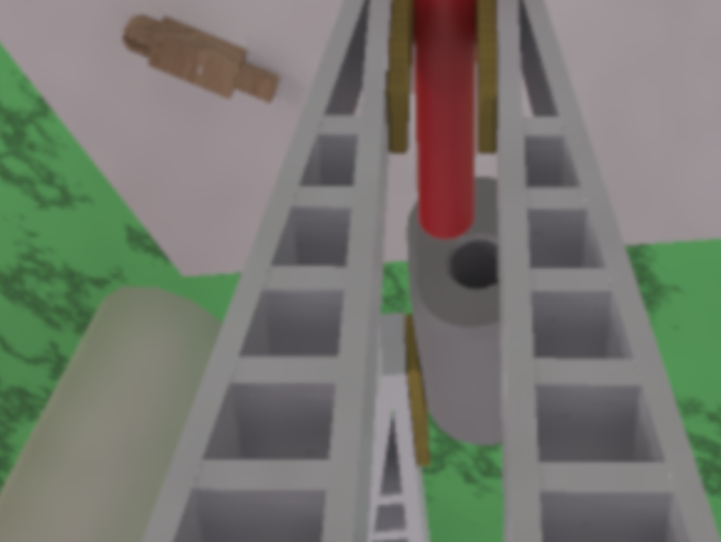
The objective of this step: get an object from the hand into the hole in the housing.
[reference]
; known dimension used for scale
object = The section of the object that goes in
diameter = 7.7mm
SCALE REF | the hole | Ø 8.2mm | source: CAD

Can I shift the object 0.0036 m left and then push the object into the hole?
Not yet. That move goes the wrong way. Tilt the object's tail end 4° left and 3° to the far side, pivoting on its tip. Shift the object 0.0036 m right. Then push it straight in.
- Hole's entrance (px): (478, 261)
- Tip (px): (446, 215)
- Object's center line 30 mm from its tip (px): (445, 61)
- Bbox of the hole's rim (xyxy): [449, 237, 507, 286]
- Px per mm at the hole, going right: 7.2
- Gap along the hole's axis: 0.0106 m
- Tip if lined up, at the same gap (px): (472, 211)
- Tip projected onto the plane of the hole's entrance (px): (452, 265)
